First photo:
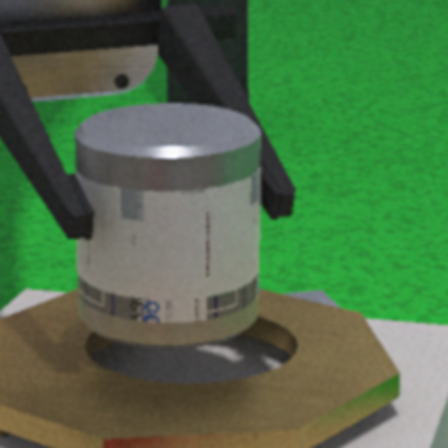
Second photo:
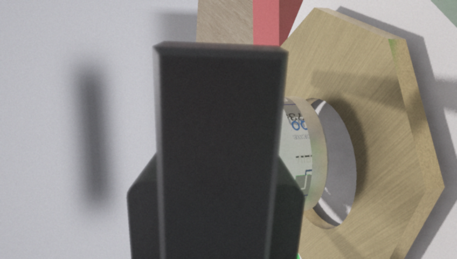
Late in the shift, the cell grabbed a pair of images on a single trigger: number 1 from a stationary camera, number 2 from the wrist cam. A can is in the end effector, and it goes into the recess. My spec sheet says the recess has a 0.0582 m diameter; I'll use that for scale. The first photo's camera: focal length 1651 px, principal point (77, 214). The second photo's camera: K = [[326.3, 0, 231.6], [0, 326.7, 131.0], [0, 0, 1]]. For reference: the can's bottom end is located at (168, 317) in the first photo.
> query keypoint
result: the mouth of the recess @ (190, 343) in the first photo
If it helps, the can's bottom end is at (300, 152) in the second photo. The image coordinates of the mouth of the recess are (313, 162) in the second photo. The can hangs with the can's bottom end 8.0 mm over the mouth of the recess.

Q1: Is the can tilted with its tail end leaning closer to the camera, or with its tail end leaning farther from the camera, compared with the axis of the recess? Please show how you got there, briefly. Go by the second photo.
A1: Leading end at (300, 152)
10 mm back along its center line: (279, 154)
If it were straight, that would be at (279, 154)
The difference has a component of 0.3 px farther from the camera
At about 1.01 px/mm, that's 0.3 / 1.01 = 0.3 mm
Its tail end leans asin(0.3 / 10) = 2° that way, so its leading end points closer to the camera
Answer: farther

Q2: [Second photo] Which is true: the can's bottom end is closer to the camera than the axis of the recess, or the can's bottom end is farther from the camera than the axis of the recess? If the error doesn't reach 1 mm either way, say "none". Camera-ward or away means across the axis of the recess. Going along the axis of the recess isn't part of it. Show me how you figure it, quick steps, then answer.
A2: The second photo: leading end at (300, 152), recess at (313, 162)
The first photo: leading end at (168, 317), recess at (190, 343)
Let g be the gap along the axis, d the offset away from the second photo's camera, and s the offset downward in the second photo
s ≈ -5.0 mm
In the second photo it looks 5.0 mm out along the axis: 0.86 g + 0.51 d + 0.01 s = 5.0
In the first photo it looks 7.1 mm out along the axis: 0.94 g - 0.25 d + 0.25 s = 7.1
Solving: g = 8.0 mm, d = -3.5 mm
Answer: closer

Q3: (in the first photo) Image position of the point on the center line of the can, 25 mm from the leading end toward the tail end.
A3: (167, 230)

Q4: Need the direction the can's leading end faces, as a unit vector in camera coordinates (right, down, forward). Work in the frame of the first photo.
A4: [0.02, 0.95, 0.31]

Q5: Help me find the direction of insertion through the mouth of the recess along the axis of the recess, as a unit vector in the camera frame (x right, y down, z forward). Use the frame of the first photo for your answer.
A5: [0.03, 0.96, 0.28]

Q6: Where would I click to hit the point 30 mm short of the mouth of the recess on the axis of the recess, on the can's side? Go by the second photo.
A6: (251, 169)

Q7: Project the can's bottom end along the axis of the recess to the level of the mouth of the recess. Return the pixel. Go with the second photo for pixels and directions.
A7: (316, 151)

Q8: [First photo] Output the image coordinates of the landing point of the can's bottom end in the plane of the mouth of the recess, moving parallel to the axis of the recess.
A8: (168, 344)

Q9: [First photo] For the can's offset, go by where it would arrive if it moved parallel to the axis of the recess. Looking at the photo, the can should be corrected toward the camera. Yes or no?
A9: No

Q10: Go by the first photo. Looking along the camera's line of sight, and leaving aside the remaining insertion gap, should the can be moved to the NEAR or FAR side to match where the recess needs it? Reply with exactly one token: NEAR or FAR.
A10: FAR
